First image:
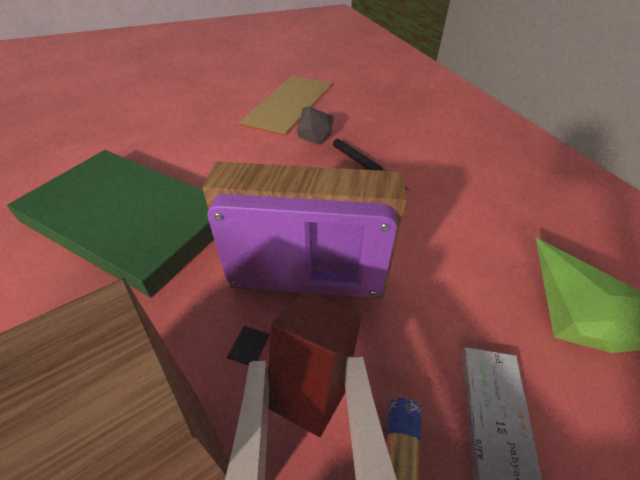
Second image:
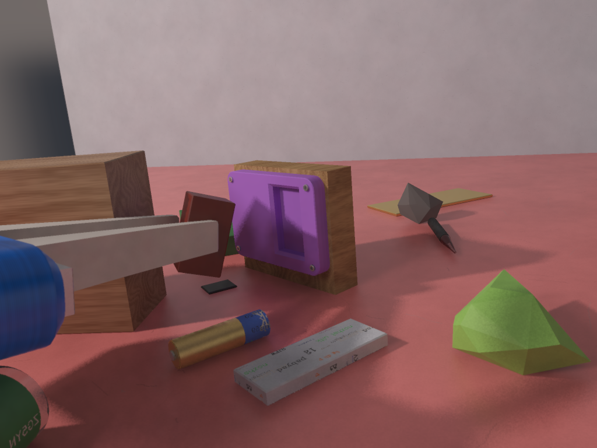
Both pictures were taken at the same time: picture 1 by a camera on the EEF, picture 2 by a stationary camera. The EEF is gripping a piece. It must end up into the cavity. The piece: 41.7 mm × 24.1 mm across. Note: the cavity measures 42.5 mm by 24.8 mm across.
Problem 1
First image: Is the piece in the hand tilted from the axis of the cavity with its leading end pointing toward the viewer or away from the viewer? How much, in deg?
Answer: Away, 20 degrees
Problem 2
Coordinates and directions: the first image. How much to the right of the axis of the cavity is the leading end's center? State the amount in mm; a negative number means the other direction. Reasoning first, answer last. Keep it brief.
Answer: Leading end at (326, 342), cavity at (334, 258)
Gap along the axis ≈ 46.6 mm
Pushed straight in, it lands at (333, 255)
Its miss has a component of 1.5 px to the left
Scale that way ≈ 2.05 px/mm
Offset = 1.5 / 2.05 = 0.7 mm
Final answer: -0.7
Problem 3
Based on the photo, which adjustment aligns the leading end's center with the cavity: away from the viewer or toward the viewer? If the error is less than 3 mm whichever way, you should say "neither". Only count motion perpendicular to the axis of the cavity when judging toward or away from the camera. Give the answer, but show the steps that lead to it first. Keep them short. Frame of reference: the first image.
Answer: The first image: leading end at (326, 342), cavity at (334, 258)
The second image: leading end at (223, 236), cavity at (286, 221)
Let g be the gap along the axis, d the offset away from the first image's camera, and s the offset to the right in the first image
s ≈ -0.7 mm
In the first image it looks 34.0 mm out along the axis: 0.75 g + 0.66 d = 34.0
In the second image it looks -2.0 mm across the axis (down is positive): 0.94 d + 0.33 s = -2.0
Solving: g = 47.0 mm, d = -1.9 mm
Final answer: neither
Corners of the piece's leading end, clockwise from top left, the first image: (306, 291), (361, 313), (344, 390), (297, 366)
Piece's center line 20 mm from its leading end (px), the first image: (301, 376)
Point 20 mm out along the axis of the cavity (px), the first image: (332, 291)
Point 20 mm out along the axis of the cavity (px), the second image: (261, 229)
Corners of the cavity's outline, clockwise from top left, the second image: (270, 186), (296, 190), (302, 257), (276, 251)
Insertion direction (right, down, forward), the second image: [0.73, -0.23, 0.64]
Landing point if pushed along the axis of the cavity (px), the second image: (285, 218)
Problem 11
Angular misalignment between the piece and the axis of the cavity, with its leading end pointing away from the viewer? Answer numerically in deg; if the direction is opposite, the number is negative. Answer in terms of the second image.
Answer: -17
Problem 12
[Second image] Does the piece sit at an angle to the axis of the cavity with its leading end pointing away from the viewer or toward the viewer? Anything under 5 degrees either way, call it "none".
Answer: Toward
